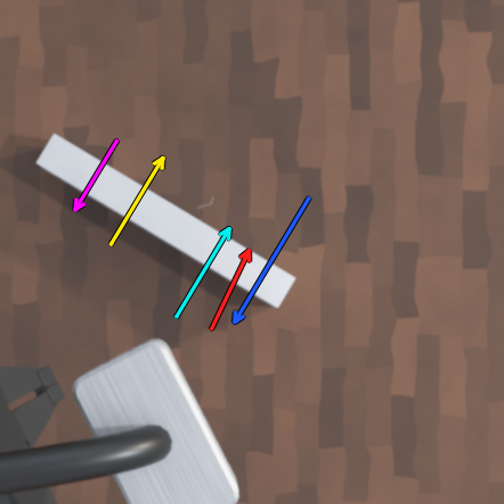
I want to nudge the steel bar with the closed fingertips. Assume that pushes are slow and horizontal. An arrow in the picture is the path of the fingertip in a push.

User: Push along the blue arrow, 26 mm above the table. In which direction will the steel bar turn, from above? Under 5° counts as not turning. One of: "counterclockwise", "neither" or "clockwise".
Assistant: clockwise

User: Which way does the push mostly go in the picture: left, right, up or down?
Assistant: down

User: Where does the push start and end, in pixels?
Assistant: From (308, 198) to (234, 322)
